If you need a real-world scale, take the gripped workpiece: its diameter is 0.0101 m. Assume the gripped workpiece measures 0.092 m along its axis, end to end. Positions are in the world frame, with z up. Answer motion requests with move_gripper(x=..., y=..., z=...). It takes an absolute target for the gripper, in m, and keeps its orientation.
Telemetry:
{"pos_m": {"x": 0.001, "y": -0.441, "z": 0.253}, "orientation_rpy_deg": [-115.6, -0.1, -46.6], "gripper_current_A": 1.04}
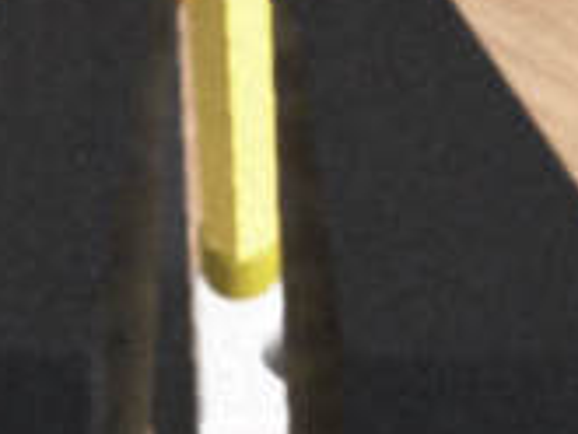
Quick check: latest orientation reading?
[-115.6, -0.1, -46.6]
